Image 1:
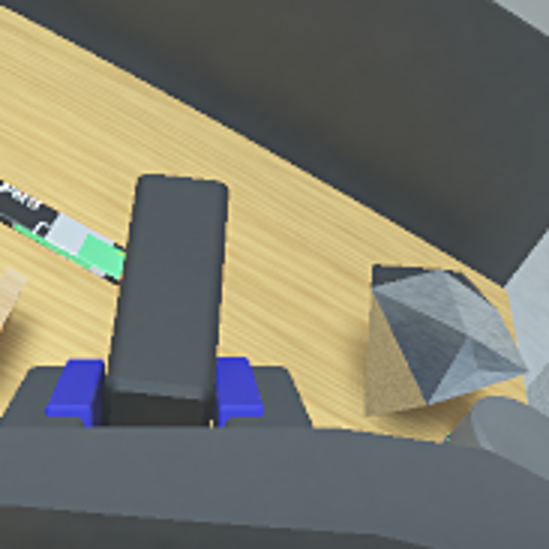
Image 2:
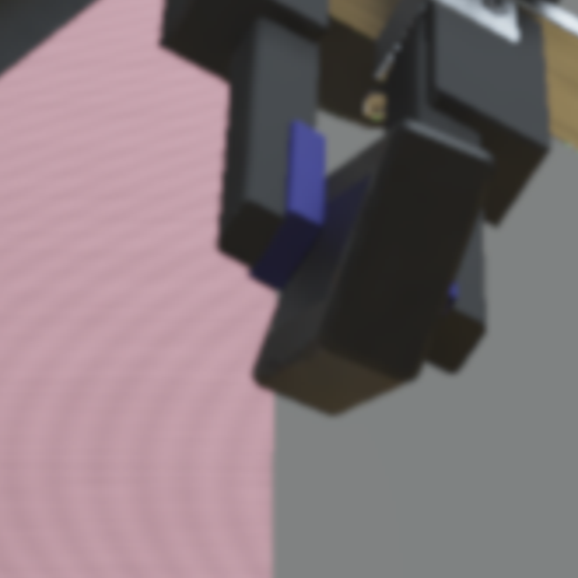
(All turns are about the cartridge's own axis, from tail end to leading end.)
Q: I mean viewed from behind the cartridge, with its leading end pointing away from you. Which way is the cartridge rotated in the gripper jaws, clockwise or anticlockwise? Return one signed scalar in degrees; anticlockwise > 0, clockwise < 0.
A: -5
